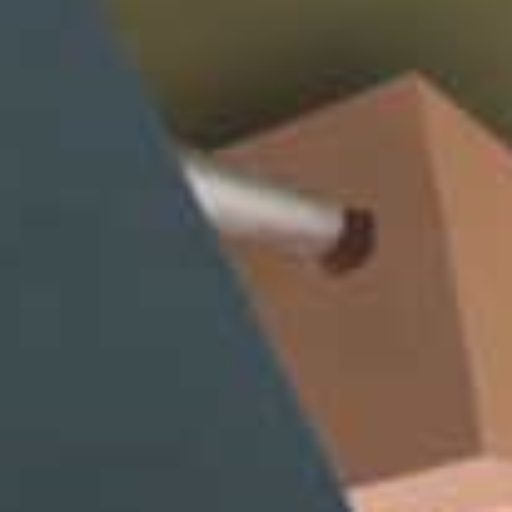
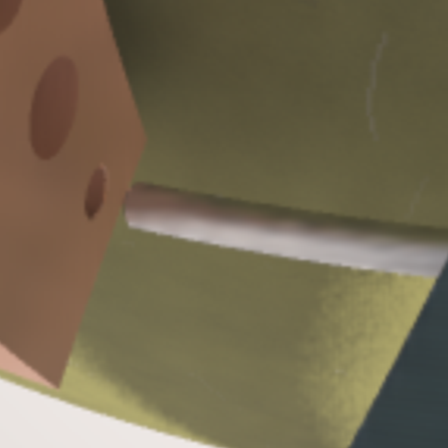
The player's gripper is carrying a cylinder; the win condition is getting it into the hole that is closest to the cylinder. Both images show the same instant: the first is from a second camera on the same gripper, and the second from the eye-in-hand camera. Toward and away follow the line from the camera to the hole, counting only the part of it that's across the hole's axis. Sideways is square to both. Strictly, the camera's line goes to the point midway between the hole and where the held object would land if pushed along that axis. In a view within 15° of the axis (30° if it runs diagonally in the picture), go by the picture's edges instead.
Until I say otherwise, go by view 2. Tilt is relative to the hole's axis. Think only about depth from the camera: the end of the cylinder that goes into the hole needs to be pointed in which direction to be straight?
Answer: Toward the camera
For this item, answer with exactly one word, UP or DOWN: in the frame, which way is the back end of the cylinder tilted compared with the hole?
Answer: UP
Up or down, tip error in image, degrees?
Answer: Down 3°
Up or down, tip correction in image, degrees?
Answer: Up 3°
